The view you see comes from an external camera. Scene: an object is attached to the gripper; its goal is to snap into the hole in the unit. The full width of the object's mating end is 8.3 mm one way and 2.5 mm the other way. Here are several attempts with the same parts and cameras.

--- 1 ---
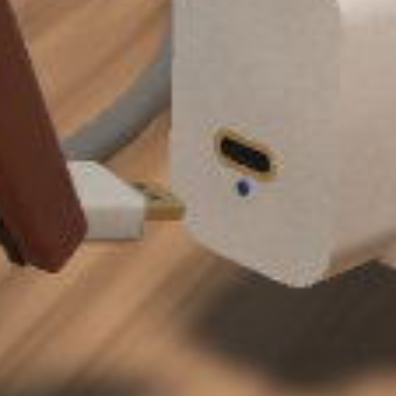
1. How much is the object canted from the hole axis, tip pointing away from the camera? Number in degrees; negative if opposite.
-8

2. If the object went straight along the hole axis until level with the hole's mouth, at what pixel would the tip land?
(242, 173)

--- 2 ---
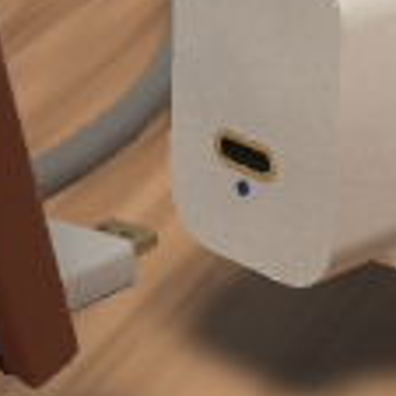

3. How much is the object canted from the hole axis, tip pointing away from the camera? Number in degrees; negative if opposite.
3

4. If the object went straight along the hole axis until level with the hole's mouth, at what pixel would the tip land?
(252, 187)

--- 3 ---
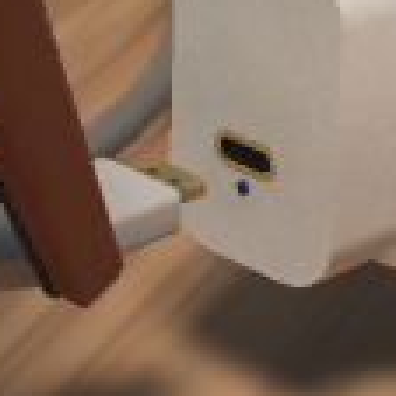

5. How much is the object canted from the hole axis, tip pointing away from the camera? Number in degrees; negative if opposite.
0

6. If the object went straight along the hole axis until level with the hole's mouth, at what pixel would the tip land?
(245, 155)

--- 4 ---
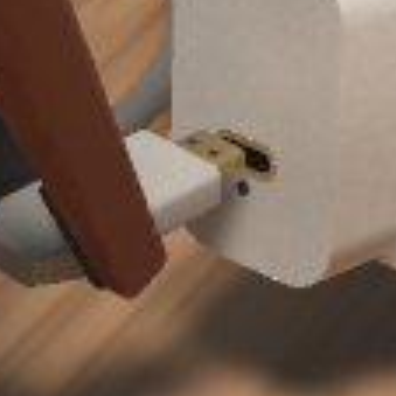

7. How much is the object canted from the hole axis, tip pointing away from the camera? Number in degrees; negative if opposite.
-3

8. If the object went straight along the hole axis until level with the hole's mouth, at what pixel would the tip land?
(233, 142)

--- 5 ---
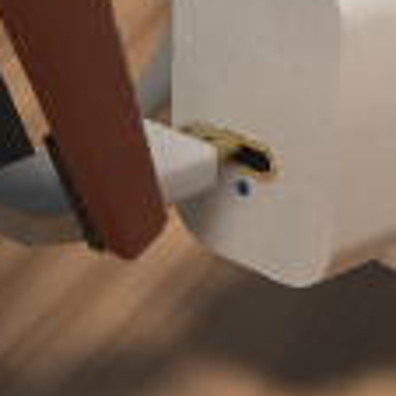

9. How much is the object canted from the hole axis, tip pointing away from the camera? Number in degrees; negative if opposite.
2

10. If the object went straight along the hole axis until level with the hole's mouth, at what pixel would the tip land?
(220, 134)

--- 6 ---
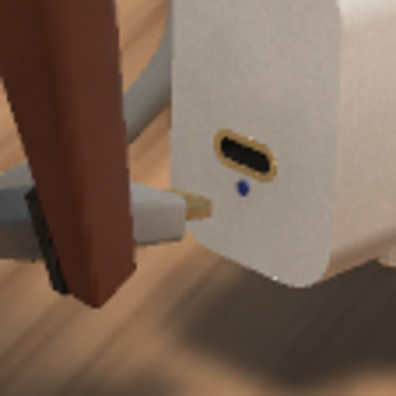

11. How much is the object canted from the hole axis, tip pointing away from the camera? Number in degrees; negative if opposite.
4

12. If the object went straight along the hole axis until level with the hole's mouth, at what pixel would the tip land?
(244, 182)

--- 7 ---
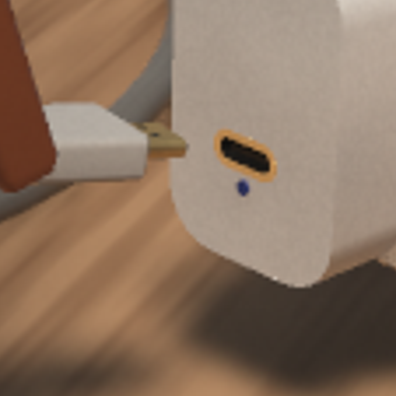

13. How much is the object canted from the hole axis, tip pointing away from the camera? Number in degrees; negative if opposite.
-8

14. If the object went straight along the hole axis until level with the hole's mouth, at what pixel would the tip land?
(235, 116)

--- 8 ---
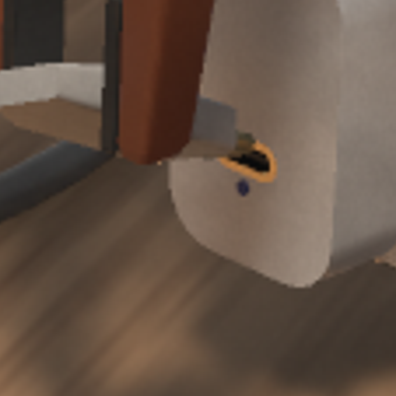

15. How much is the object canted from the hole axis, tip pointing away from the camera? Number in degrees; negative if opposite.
15

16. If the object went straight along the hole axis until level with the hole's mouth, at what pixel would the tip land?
(281, 127)
